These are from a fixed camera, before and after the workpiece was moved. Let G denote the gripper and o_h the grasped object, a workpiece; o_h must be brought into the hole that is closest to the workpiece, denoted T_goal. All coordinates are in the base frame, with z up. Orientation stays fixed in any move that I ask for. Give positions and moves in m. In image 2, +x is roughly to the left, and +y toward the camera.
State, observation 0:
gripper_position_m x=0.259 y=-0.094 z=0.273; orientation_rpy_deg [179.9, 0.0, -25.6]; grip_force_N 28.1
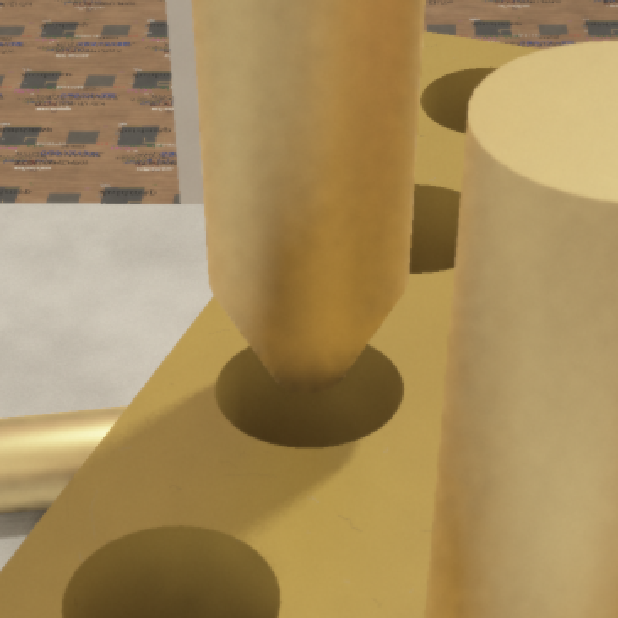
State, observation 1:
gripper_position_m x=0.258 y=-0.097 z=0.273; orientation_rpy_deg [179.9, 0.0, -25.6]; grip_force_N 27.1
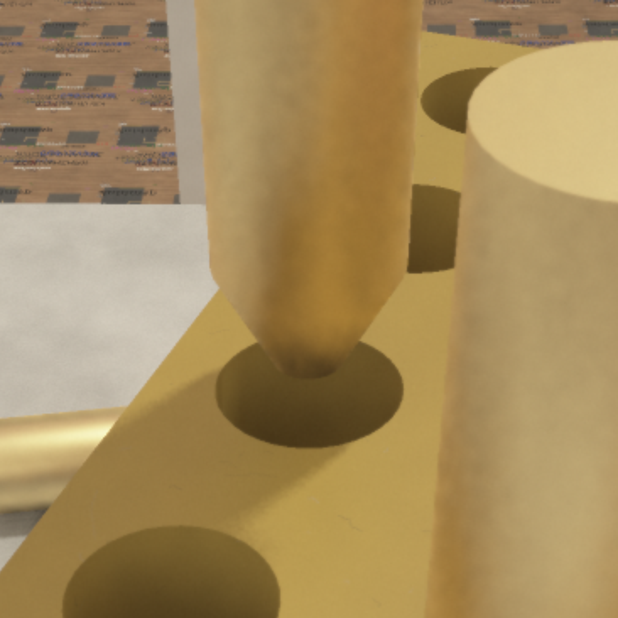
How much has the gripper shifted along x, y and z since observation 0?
x=-0.001 y=-0.003 z=0.000
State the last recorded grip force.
27.1 N
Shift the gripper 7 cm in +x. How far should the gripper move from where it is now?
x=0.070 y=0.000 z=0.000
